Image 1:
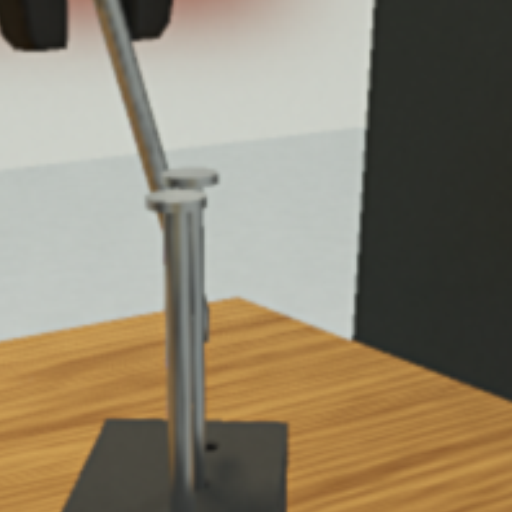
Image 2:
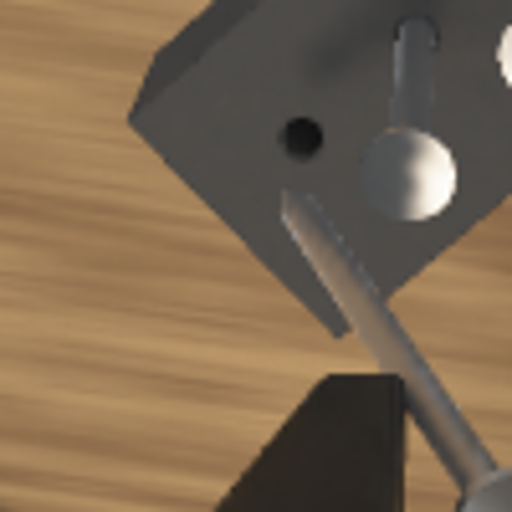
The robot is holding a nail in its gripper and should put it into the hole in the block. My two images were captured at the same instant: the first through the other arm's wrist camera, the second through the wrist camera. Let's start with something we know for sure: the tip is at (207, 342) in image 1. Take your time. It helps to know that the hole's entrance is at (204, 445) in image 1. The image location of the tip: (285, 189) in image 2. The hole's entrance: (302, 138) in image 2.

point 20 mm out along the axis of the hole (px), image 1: (203, 284)
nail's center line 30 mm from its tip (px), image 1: (132, 90)
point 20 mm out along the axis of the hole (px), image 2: (285, 221)
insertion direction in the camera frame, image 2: [0.01, -0.39, 0.92]
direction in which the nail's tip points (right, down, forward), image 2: [-0.28, -0.43, 0.86]
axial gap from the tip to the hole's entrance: 13 mm
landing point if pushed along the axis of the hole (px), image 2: (296, 137)
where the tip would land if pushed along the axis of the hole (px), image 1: (208, 445)
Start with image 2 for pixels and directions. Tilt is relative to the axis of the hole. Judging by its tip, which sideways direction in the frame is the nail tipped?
Left
